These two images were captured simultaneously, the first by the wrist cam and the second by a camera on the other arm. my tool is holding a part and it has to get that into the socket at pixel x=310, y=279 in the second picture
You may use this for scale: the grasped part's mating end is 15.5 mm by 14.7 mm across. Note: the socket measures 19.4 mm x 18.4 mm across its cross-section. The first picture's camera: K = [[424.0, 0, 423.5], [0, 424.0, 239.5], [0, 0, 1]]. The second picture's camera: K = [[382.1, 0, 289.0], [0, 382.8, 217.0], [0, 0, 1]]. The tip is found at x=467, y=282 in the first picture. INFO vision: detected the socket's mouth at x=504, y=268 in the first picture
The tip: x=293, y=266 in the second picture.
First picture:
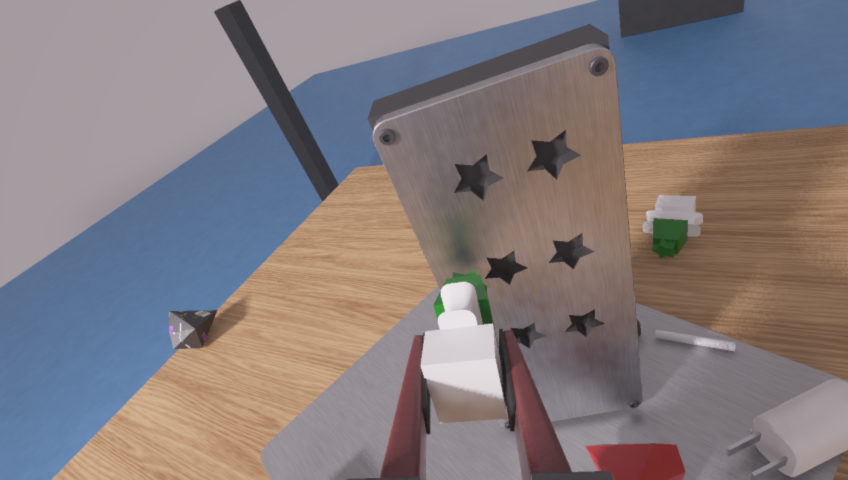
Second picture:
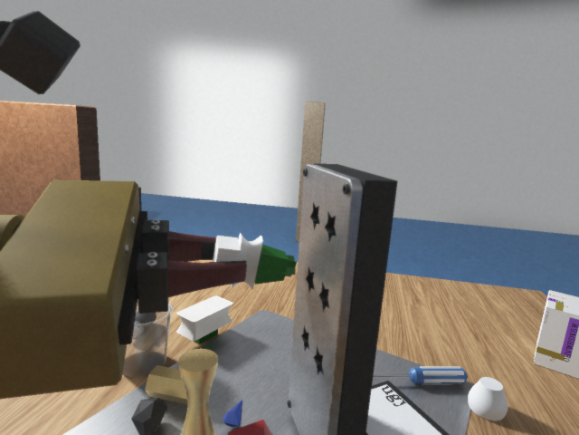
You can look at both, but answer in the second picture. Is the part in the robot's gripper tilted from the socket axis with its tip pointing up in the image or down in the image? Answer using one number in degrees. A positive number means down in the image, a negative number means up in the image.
8
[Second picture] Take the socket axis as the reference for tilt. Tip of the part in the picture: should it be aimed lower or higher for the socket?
higher
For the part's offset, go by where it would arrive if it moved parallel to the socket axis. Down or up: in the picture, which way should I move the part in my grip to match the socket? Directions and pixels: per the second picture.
down
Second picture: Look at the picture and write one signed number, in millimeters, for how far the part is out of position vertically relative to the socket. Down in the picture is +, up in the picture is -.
-10 mm
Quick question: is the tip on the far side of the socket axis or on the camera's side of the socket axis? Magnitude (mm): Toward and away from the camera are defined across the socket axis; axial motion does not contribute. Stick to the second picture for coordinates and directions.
Far side, 13 mm
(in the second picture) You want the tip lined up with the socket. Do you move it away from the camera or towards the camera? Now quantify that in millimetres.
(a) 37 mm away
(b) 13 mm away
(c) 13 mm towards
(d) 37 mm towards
c
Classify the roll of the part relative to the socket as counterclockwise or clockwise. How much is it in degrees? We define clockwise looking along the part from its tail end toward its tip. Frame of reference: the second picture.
Clockwise, 6°
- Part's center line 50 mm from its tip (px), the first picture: x=465, y=376
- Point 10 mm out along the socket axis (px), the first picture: x=507, y=284
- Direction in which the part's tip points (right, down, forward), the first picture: [0.10, -0.50, 0.86]
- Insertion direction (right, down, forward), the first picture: [0.01, -0.59, 0.80]
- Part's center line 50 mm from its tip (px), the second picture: x=224, y=259
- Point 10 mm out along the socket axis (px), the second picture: x=296, y=280
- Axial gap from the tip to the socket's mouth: 8 mm
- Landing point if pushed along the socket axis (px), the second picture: x=303, y=266
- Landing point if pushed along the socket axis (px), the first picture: x=466, y=270
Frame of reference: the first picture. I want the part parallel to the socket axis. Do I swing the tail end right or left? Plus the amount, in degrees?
Right, 3°
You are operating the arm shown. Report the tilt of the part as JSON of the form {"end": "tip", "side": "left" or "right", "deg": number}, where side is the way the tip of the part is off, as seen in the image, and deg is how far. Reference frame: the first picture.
{"end": "tip", "side": "right", "deg": 3}
